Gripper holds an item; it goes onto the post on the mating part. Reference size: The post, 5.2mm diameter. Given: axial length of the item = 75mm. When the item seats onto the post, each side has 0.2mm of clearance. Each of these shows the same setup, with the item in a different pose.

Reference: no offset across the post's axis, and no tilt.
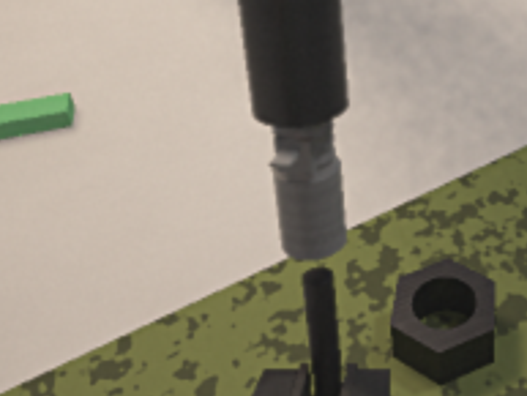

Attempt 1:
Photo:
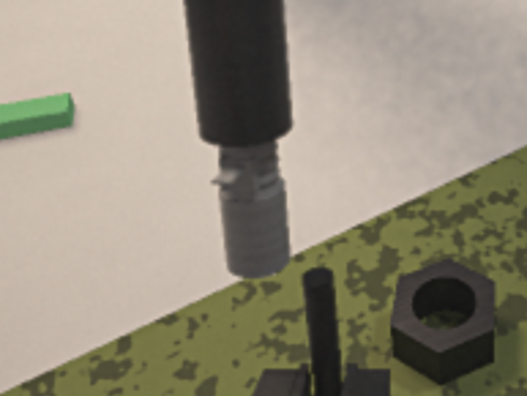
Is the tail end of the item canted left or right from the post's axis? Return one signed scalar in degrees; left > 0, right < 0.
-1.8
